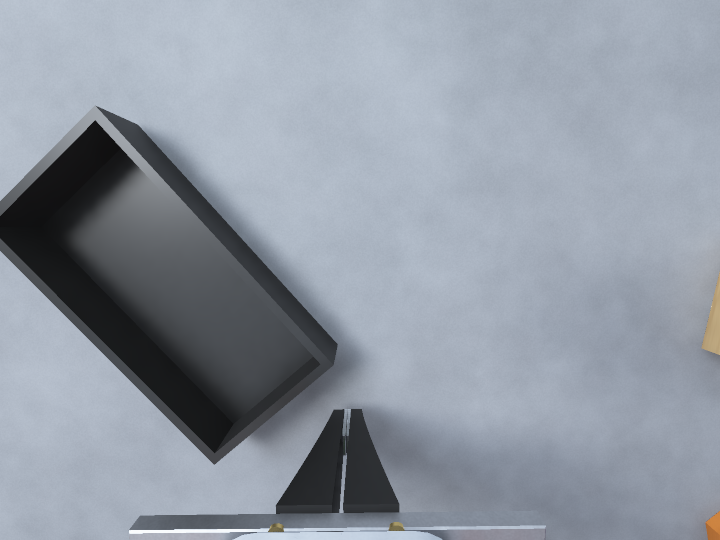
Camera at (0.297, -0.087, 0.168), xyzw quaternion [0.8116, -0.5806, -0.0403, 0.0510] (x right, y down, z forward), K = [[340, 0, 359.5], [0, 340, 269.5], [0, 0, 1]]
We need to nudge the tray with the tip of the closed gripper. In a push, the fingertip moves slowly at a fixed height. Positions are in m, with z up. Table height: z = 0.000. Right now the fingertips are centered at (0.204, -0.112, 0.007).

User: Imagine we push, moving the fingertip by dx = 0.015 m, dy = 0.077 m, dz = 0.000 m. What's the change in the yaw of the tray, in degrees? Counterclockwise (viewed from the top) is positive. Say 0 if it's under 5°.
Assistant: -10

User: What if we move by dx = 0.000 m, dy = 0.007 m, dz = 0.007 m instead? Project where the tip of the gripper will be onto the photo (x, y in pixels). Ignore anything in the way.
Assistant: (333, 421)

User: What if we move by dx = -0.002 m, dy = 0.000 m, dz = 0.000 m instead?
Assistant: (346, 421)

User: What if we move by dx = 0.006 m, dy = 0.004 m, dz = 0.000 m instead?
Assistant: (343, 405)
